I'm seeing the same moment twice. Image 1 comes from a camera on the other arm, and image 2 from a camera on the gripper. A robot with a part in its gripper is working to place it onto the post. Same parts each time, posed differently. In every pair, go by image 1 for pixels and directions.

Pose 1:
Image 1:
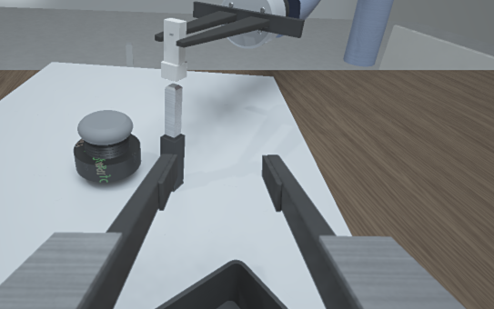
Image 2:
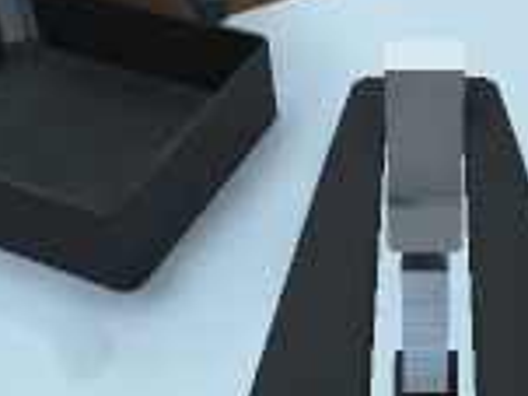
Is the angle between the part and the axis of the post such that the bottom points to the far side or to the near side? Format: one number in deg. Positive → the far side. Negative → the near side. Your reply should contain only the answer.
0.0
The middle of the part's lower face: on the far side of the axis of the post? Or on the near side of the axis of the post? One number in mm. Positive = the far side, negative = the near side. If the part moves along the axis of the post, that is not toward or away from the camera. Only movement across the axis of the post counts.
0.0
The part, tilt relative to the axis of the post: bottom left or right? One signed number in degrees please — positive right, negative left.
0.0
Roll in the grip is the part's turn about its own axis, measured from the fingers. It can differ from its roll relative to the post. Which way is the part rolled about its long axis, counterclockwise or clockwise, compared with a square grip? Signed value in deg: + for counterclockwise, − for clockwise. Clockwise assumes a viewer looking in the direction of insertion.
0.0
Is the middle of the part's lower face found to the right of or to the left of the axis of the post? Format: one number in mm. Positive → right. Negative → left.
0.0

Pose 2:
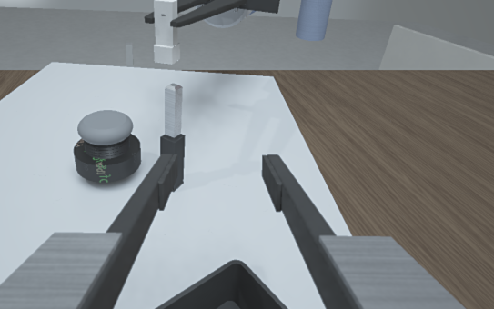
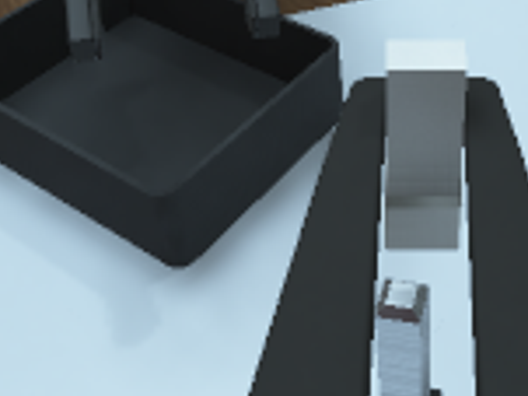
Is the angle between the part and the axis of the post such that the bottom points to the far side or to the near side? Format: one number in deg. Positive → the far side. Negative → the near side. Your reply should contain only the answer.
+0.5
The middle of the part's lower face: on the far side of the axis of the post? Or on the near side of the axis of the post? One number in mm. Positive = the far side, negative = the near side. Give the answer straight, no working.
-0.5
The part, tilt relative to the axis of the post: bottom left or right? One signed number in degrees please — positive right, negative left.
+2.1
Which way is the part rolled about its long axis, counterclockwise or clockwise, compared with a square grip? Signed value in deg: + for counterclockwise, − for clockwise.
+1.0
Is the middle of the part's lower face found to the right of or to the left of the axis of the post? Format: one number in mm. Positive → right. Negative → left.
-5.1

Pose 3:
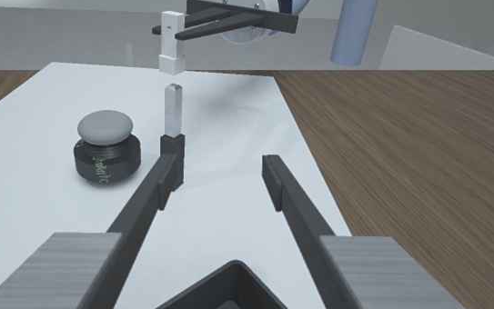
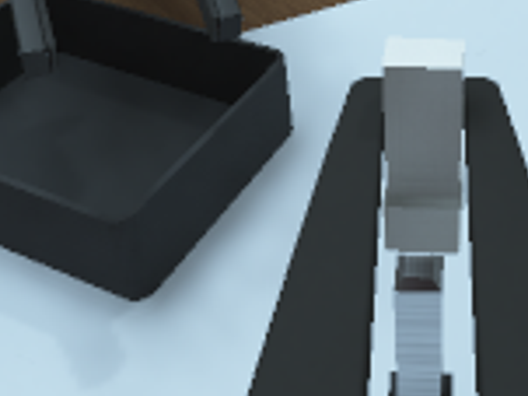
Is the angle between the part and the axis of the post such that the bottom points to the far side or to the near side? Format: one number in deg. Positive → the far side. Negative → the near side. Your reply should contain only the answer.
0.0
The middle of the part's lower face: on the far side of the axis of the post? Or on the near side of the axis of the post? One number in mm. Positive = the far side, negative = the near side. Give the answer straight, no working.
0.0
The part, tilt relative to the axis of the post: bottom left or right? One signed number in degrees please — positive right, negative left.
0.0
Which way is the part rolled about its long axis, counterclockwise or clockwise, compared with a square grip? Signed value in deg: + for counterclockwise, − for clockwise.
-3.9
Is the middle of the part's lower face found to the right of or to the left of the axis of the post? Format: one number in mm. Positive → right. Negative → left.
-1.5

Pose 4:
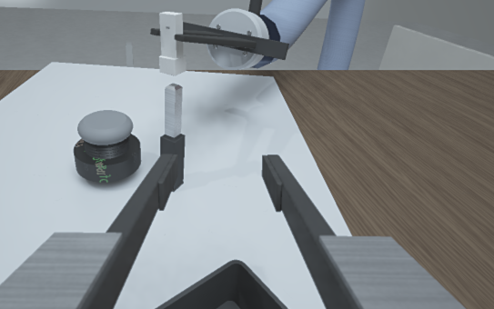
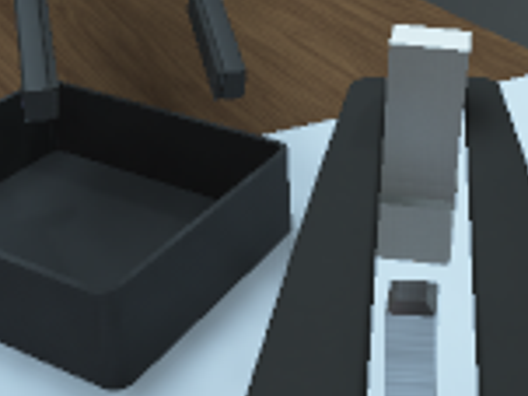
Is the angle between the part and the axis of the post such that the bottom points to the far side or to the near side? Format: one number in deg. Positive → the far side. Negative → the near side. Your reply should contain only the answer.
-2.1
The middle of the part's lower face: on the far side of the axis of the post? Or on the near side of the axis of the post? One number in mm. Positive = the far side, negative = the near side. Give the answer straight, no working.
-1.1
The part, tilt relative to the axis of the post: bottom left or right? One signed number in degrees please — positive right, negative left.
+2.9
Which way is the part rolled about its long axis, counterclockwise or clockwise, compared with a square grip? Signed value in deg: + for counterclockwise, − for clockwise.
-4.2
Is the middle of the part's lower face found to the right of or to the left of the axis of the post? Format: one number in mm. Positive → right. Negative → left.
-0.9

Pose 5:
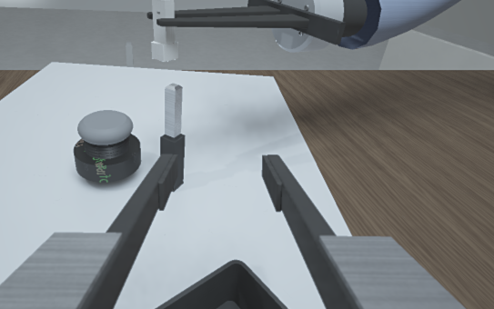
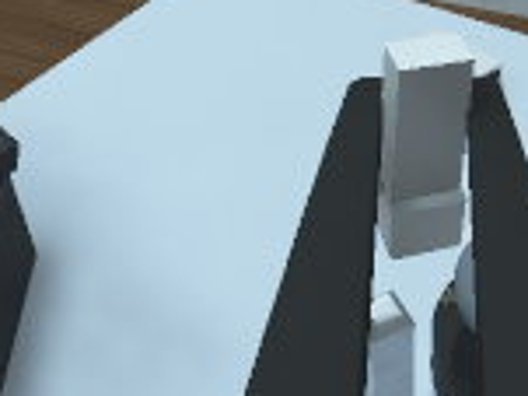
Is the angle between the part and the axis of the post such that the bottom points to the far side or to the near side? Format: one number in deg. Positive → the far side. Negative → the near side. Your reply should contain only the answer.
-2.1
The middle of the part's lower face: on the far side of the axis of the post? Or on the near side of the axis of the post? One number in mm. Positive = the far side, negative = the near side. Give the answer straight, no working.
+4.2
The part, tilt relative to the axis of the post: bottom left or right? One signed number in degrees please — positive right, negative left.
+2.7
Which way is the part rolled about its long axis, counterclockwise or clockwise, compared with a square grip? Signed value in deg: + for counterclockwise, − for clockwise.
+19.4
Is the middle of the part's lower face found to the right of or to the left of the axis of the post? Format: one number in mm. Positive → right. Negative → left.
-6.7
